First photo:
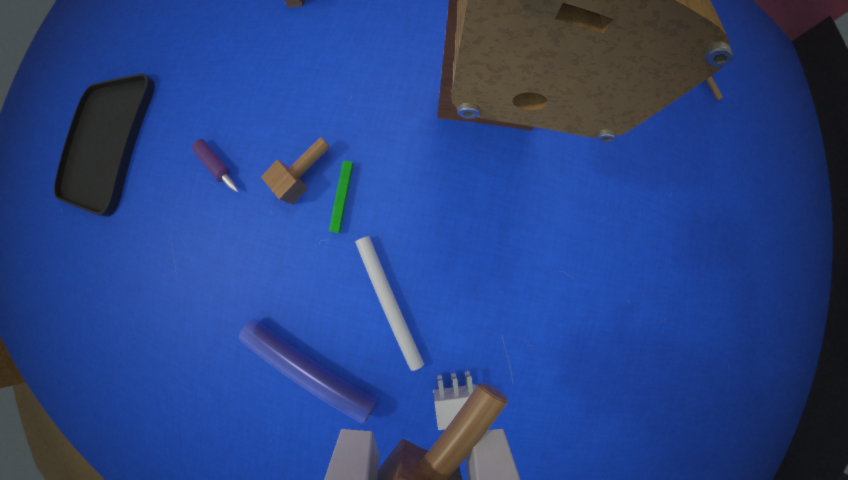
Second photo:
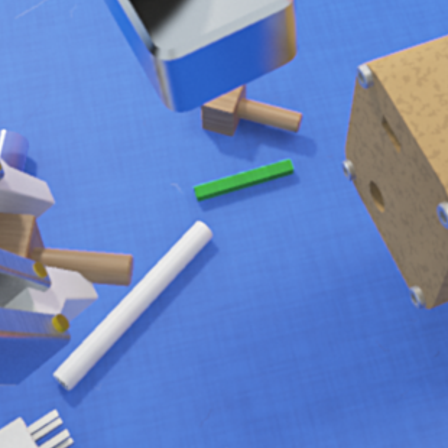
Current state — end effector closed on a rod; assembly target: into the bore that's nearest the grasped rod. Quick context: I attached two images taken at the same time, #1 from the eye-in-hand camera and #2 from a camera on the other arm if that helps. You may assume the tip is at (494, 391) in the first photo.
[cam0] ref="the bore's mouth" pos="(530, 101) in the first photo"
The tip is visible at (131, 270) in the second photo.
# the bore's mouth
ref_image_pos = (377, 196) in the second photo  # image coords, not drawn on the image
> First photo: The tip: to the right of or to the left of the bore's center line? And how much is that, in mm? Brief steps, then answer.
Tip at (494, 391), bore at (530, 101)
Gap along the axis ≈ 72.5 mm
Pushed straight in, it lands at (516, 97)
Its miss has a component of 13.7 px to the left
Scale that way ≈ 3.82 px/mm
Offset = 13.7 / 3.82 = 3.6 mm
So: 3.6 mm left

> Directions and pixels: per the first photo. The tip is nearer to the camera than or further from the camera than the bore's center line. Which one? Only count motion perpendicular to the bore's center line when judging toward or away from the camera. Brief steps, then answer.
The first photo: tip at (494, 391), bore at (530, 101)
The second photo: tip at (131, 270), bore at (377, 196)
Let g be the gap along the axis, d the offset away from the first photo's camera, and s the offset to the right in the first photo
s ≈ -3.6 mm
In the first photo it looks 61.4 mm out along the axis: 0.86 g + 0.5 d + 0.01 s = 61.4
In the second photo it looks -4.2 mm across the axis (down is positive): 0.67 d + 0.75 s = -4.2
Solving: g = 72.7 mm, d = -2.2 mm
So: nearer

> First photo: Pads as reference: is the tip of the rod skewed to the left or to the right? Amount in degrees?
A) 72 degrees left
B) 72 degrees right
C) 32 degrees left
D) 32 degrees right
D

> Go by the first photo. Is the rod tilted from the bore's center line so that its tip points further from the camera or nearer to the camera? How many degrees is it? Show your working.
If it were straight, the rod would be seen about 112° from end-on
It's seen about 102° from end-on
Its back end leans 112 - 102 = 10° nearer to the camera, so its tip points further from the camera
So: 10 degrees further
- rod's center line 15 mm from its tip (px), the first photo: (459, 438)
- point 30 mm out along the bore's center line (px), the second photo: (280, 232)
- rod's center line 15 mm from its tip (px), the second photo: (76, 266)
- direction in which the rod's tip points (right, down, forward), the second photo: [1.00, 0.07, -0.03]
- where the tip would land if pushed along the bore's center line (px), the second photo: (370, 182)

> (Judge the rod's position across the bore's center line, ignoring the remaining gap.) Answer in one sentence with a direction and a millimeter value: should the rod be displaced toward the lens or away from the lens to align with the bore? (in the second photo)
It should be displaced 0.7 mm toward the lens.

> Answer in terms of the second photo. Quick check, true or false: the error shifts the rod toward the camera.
False
